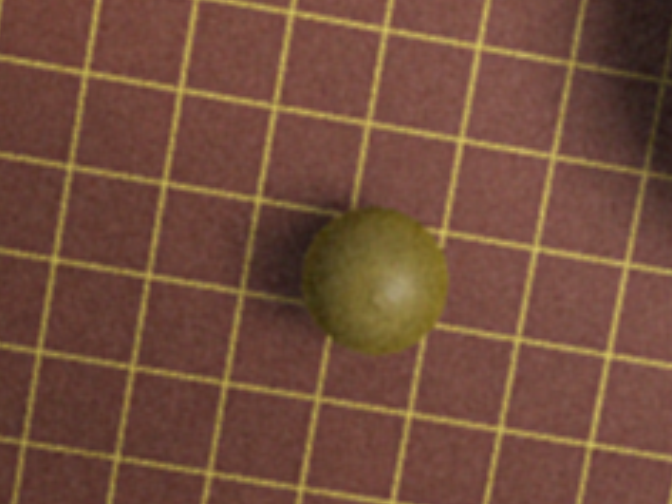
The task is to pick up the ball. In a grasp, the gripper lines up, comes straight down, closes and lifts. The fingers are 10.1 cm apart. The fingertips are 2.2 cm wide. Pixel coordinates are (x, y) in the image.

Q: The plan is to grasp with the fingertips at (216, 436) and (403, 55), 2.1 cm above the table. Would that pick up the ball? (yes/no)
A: no
